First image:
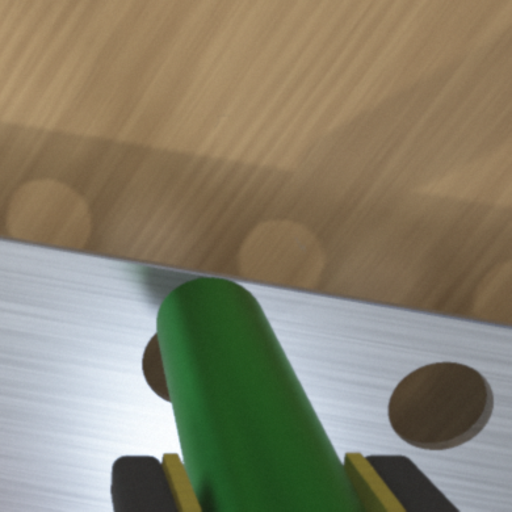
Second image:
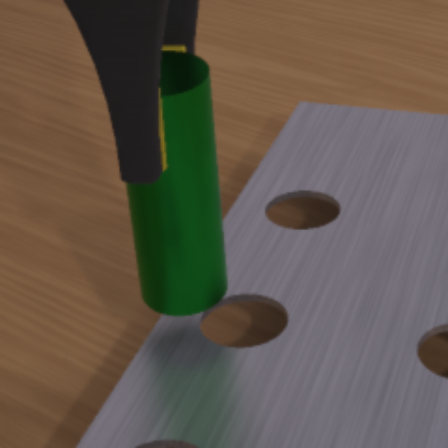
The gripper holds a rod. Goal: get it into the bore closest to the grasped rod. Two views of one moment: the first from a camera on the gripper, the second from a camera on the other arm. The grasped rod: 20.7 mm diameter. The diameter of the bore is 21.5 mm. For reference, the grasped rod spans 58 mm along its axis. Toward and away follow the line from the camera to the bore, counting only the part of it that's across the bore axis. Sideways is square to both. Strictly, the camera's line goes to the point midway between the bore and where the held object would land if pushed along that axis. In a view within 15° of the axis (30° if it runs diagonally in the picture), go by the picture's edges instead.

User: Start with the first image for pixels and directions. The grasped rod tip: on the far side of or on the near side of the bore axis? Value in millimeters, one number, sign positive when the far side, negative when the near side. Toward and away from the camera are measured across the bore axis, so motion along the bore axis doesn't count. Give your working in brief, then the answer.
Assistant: The first image: tip at (209, 325), bore at (192, 363)
The second image: tip at (184, 287), bore at (244, 319)
Let g be the gap along the axis, d the offset away from the first image's camera, and s the offset to the right in the first image
s ≈ 6.4 mm
In the first image it looks -5.4 mm out along the axis: 0.58 g + 0.82 d - 0.03 s = -5.4
In the second image it looks 8.7 mm out along the axis: 0.81 g + 0.15 d + 0.57 s = 8.7
Solving: g = 8.5 mm, d = -12.4 mm
Answer: -12.4
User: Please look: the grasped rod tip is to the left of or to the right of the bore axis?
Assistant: right
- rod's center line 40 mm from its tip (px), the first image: (264, 480)
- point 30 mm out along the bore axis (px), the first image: (235, 466)
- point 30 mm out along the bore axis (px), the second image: (237, 213)
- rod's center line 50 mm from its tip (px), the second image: (164, 106)
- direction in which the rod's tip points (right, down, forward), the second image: [0.02, 0.86, 0.52]
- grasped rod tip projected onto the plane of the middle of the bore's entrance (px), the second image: (187, 316)
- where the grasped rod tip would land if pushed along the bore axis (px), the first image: (198, 303)
